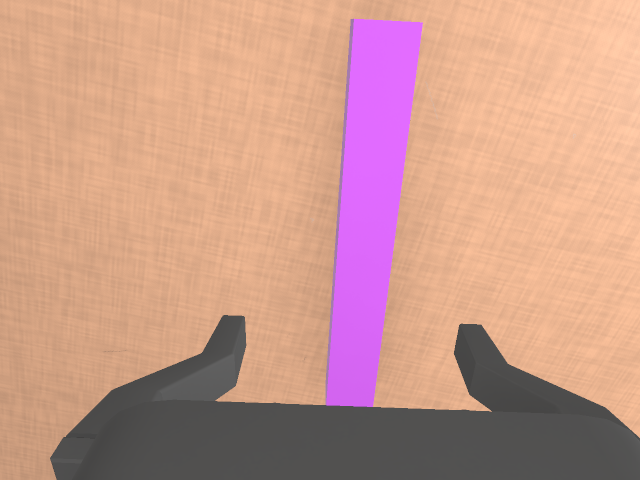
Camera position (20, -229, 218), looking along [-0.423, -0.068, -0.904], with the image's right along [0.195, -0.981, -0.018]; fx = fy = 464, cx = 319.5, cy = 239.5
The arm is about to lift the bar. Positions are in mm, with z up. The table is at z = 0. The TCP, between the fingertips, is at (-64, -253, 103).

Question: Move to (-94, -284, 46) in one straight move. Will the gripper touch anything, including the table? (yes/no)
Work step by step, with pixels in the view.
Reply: Path of the gripper's tip: (350, 335) to (398, 325)
Height above the table: 103 mm to 46 mm
Nothing is in the way.
Answer: no
